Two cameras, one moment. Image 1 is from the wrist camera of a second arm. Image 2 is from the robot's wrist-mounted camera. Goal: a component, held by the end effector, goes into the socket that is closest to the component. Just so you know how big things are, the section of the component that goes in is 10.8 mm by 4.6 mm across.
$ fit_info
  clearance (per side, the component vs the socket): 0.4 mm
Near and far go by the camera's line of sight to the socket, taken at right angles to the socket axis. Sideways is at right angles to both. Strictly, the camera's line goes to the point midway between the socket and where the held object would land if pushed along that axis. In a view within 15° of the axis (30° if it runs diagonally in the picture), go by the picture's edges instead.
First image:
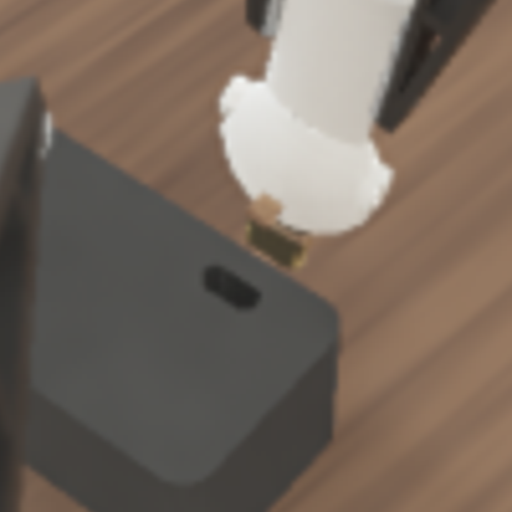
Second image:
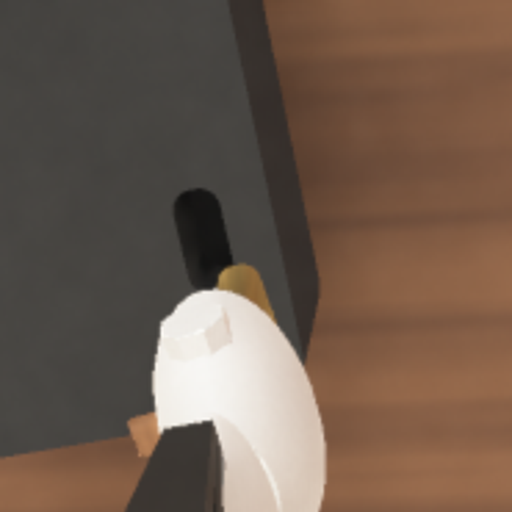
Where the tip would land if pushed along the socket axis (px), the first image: (274, 285)
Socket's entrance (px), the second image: (204, 241)
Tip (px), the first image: (274, 247)
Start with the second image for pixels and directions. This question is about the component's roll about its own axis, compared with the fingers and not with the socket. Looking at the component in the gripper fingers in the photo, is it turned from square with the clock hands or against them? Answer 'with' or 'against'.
against
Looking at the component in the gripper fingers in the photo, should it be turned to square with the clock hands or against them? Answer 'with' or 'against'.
with
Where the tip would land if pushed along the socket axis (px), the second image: (258, 284)
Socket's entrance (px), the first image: (229, 287)
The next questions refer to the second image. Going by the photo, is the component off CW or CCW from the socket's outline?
It's off 5° CCW.
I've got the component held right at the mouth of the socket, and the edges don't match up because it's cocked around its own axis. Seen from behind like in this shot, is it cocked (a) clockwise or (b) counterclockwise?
b
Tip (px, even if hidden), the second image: (250, 309)
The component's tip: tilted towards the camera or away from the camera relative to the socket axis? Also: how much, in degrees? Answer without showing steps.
9° towards
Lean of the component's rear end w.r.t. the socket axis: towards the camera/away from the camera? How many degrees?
9° away
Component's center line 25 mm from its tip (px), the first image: (302, 157)
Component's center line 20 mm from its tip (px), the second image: (243, 401)
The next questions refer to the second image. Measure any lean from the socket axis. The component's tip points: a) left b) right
a
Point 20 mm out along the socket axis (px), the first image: (226, 210)
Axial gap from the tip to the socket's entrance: 1.03 cm
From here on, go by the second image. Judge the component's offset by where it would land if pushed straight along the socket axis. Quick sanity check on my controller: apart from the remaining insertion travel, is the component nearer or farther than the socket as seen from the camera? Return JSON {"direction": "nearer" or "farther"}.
{"direction": "farther"}
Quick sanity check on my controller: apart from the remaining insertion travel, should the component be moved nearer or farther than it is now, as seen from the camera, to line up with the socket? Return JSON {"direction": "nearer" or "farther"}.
{"direction": "nearer"}
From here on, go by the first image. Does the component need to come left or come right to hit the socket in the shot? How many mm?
Left, 7.6 mm
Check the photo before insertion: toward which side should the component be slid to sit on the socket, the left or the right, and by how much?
The left, 7.6 mm
